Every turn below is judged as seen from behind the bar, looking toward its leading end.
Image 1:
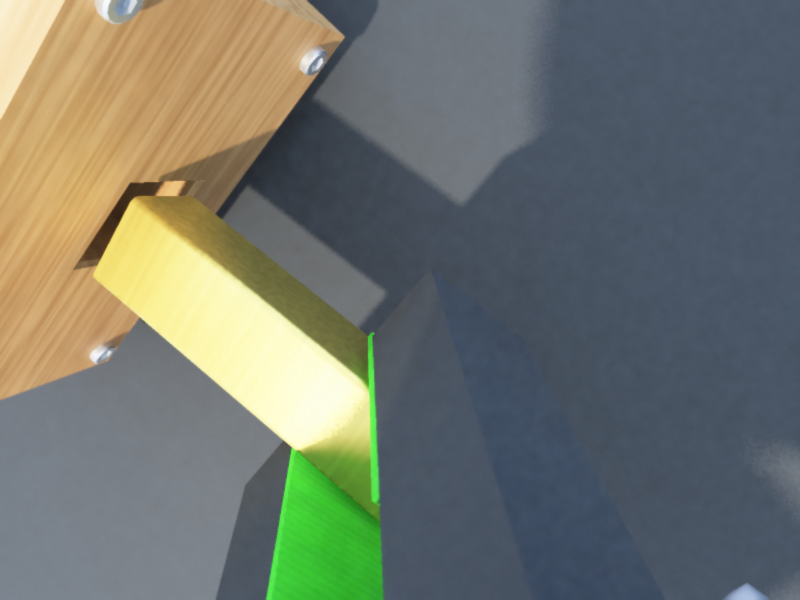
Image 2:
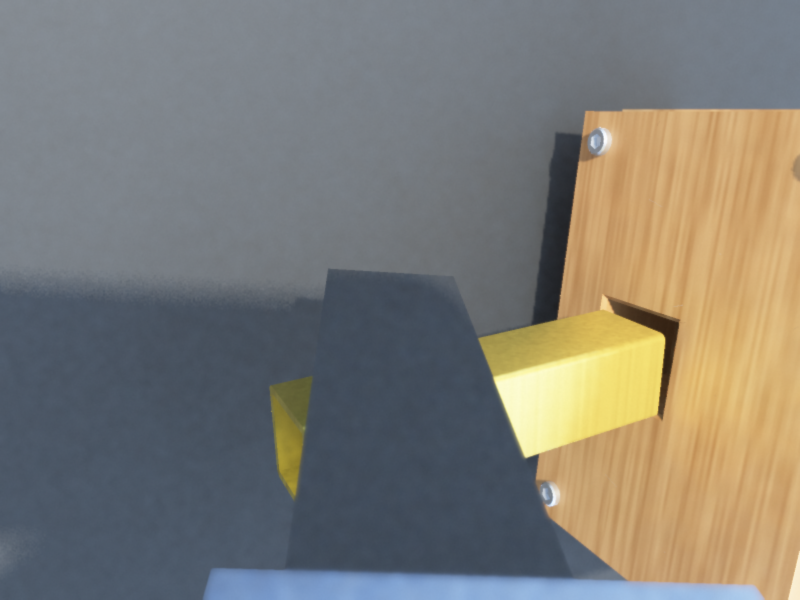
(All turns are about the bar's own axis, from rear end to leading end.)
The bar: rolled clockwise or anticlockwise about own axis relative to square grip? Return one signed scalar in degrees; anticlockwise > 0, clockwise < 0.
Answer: 4.3
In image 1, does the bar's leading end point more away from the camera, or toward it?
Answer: away
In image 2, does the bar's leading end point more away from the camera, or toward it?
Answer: away
